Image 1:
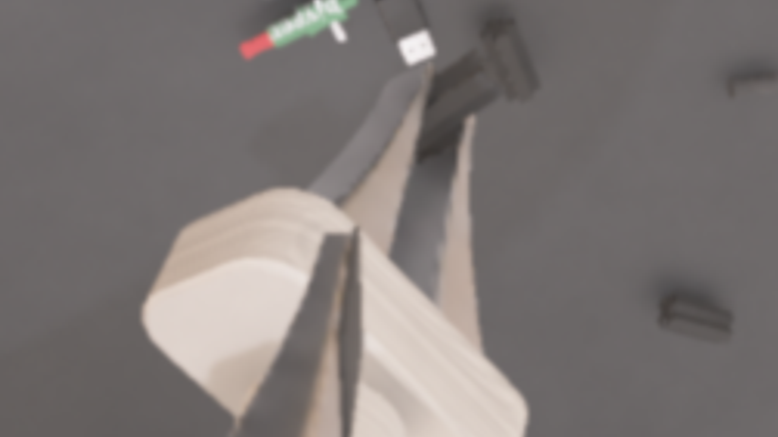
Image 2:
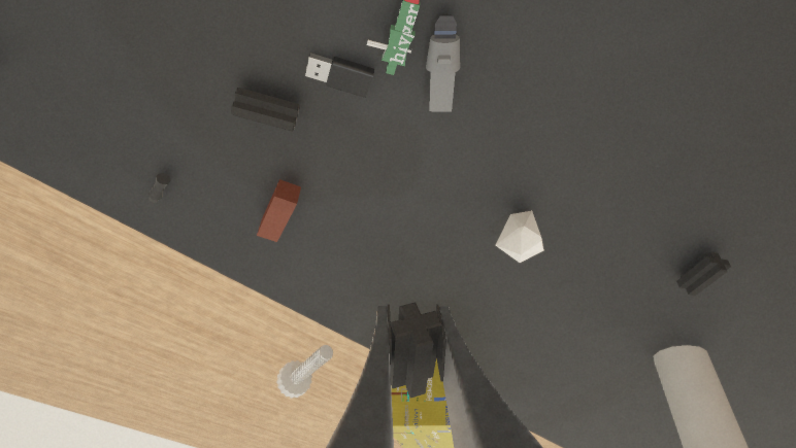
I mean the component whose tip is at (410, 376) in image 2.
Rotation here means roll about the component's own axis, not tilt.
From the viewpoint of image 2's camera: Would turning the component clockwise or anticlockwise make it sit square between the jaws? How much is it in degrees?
clockwise, 17 degrees

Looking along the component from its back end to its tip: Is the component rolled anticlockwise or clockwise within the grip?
anticlockwise
